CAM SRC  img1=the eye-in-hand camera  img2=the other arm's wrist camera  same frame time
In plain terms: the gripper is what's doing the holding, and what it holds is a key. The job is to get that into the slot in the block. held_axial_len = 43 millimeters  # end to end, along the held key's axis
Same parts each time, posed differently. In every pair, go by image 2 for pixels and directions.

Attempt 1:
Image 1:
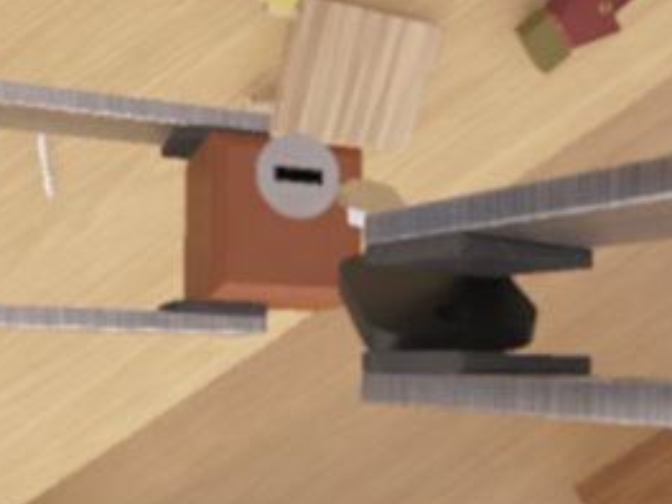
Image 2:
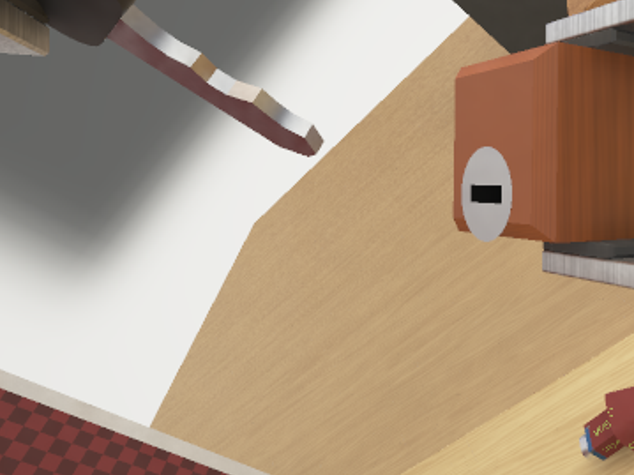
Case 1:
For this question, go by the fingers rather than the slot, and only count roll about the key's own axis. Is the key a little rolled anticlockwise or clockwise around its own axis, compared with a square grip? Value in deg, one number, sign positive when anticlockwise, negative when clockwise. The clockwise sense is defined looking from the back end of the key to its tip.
8

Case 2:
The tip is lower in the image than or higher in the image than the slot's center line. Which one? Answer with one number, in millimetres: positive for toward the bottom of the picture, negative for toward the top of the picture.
-5.5

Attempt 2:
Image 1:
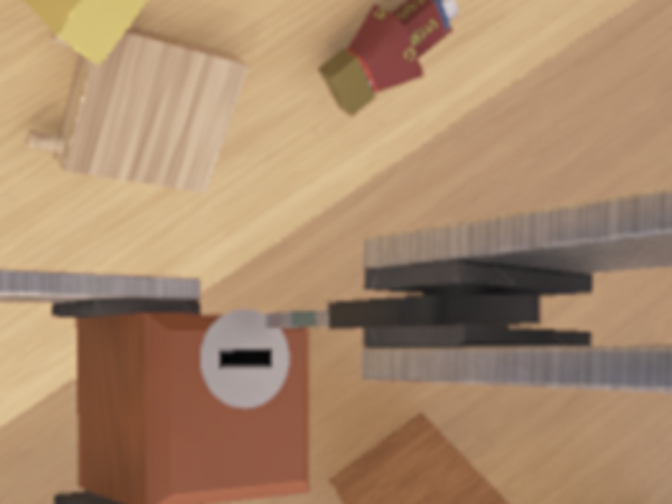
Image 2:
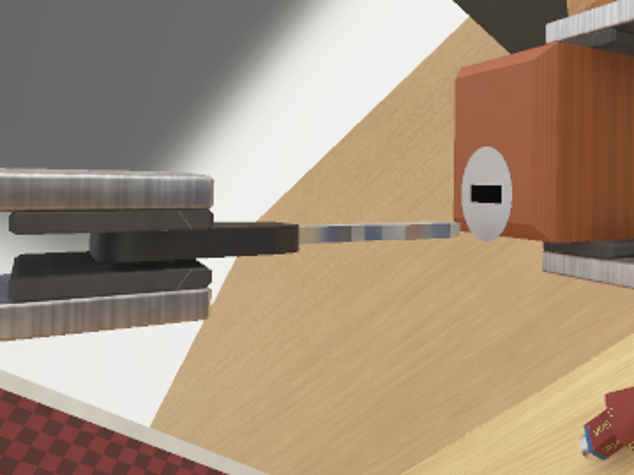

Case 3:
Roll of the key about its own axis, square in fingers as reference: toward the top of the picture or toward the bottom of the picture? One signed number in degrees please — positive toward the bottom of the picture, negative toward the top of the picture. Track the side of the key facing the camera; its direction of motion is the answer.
-3

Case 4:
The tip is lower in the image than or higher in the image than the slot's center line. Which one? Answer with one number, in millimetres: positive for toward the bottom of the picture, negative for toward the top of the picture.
5.1

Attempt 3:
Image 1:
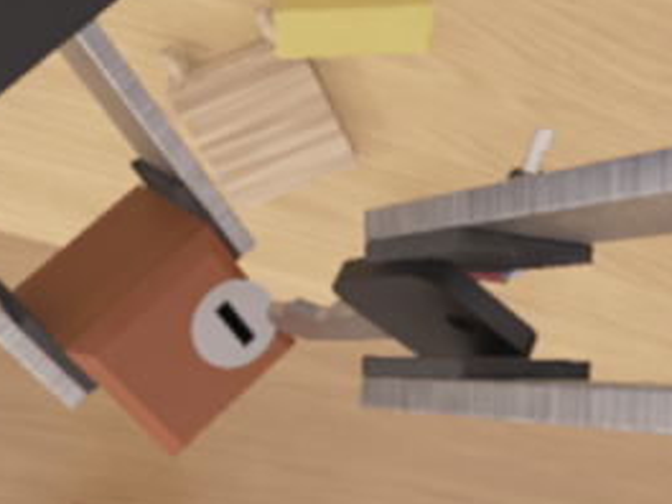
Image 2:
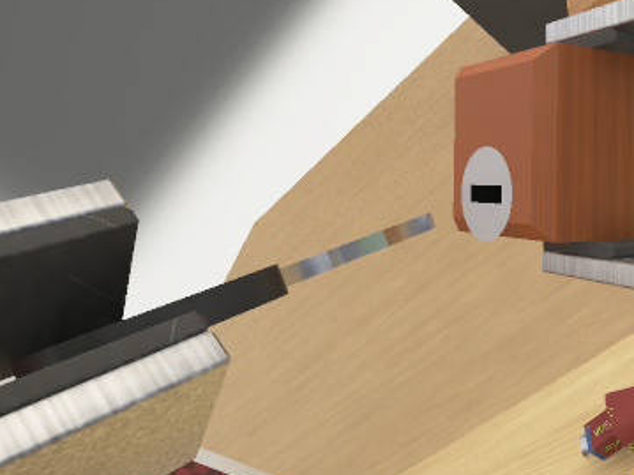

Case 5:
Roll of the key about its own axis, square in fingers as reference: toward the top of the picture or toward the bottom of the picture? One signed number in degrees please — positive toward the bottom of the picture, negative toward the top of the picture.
28

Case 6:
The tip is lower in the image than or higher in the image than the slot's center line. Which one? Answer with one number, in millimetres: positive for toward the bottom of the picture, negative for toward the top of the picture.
3.8

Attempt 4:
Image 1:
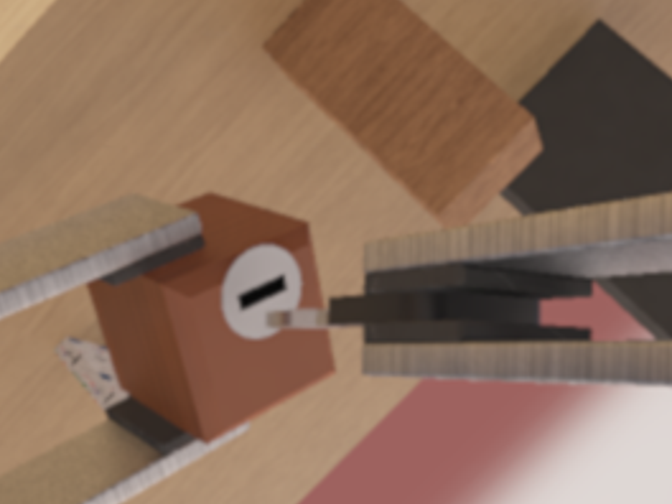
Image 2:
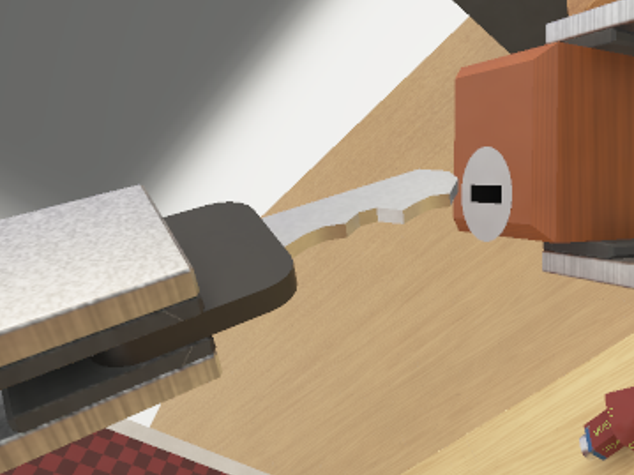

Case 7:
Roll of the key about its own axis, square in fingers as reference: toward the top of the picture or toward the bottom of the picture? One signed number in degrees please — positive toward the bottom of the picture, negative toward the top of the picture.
0

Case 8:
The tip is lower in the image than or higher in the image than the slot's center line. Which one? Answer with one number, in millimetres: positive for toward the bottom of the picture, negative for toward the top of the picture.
-1.8

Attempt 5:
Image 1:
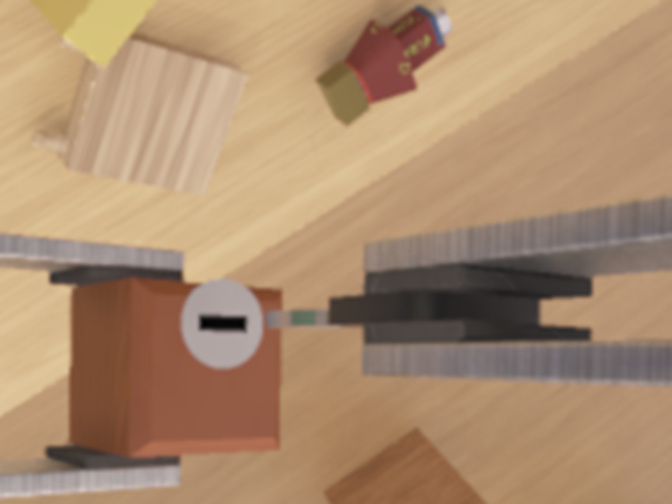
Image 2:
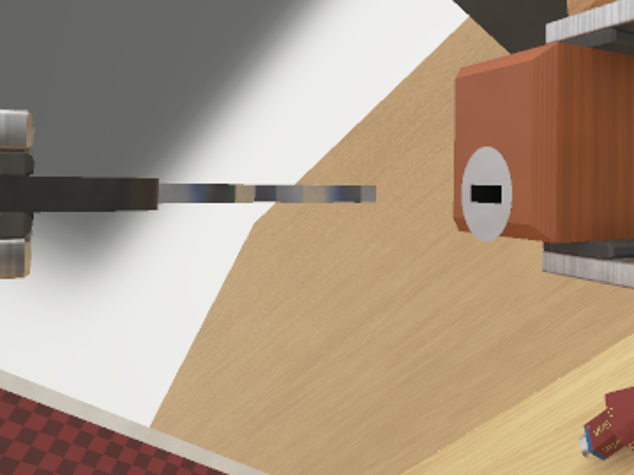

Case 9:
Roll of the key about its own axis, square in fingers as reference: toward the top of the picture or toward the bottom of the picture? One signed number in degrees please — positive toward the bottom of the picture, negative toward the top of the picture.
0

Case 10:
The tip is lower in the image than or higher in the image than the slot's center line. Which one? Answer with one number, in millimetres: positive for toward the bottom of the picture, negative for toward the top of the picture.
0.0

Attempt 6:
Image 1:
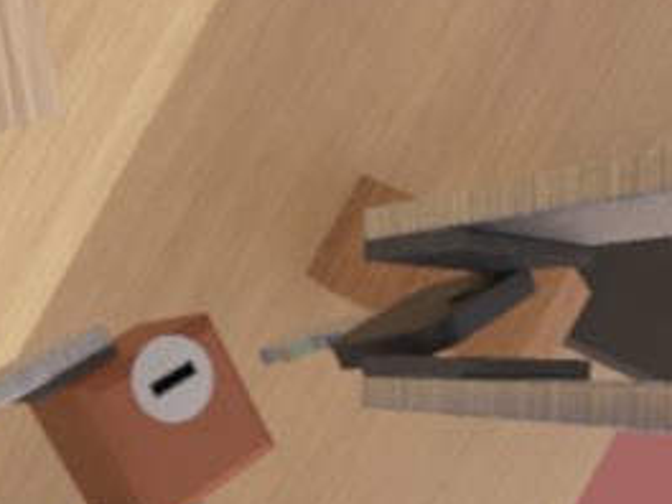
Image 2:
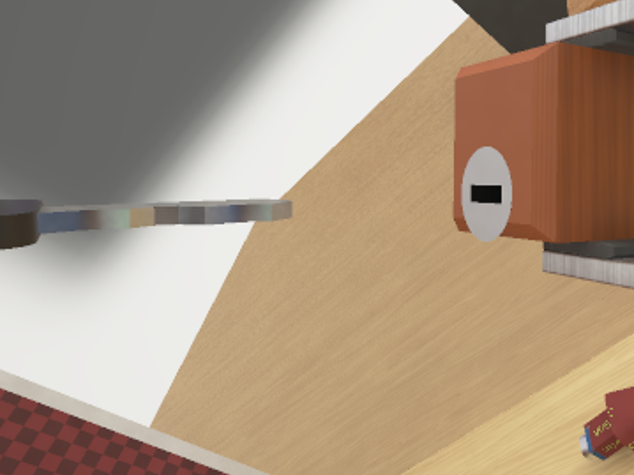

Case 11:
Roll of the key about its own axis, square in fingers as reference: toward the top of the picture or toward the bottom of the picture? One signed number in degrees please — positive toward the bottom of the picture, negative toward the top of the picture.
-27

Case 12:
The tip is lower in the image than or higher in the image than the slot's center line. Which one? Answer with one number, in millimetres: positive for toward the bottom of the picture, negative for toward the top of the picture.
1.9
